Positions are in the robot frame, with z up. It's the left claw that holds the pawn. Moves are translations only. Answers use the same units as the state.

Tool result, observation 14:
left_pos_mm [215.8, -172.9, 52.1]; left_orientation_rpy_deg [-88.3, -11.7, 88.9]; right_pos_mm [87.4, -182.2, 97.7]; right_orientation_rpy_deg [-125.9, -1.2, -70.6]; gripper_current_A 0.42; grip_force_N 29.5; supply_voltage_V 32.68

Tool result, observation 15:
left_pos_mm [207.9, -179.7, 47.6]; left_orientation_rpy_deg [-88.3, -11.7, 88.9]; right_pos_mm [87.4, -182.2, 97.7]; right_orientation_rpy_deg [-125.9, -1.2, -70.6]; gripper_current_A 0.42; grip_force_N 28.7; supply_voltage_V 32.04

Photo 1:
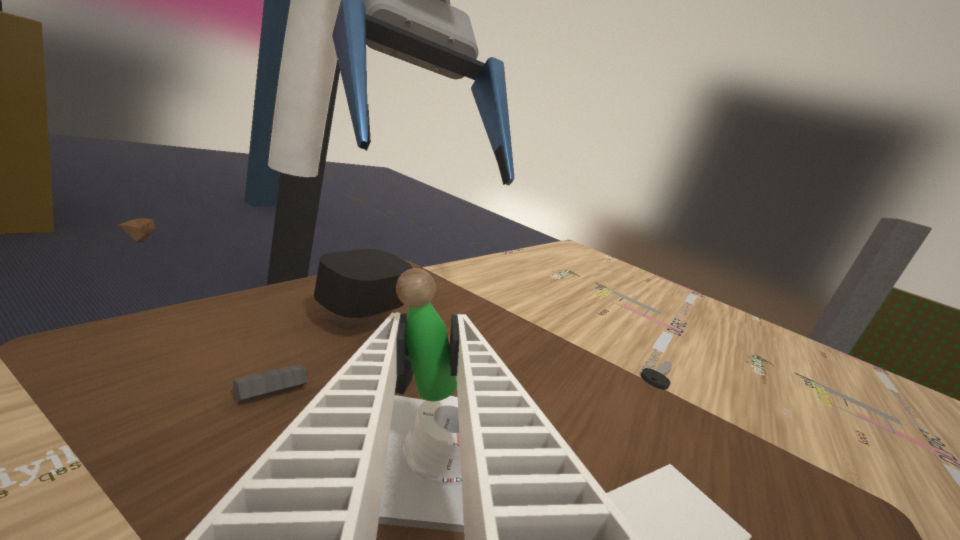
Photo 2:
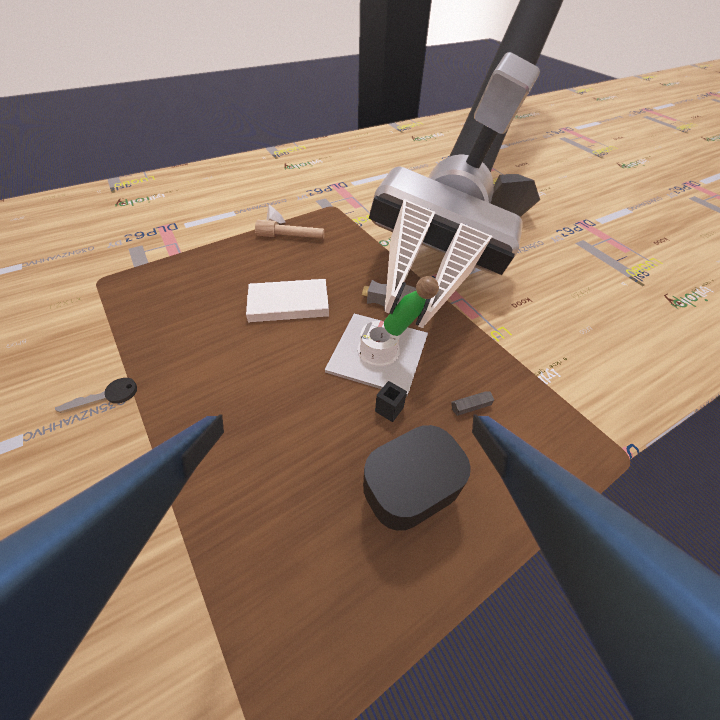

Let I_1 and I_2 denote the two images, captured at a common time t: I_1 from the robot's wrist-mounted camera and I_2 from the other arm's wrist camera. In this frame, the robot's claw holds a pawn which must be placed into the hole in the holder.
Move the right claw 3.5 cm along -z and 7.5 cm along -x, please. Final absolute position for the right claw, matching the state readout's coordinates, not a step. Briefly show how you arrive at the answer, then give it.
Now at [87.4, -182.2, 97.7]
Move by [-75.0, 0.0, -35.0]
x: 87.4 - 75.0 = 12.4
y: -182.2 + 0.0 = -182.2
z: 97.7 - 35.0 = 62.7
Final answer: [12.4, -182.2, 62.7]

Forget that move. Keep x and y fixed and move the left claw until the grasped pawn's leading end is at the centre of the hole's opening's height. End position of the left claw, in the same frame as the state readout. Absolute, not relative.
[207.9, -179.7, 34.7]
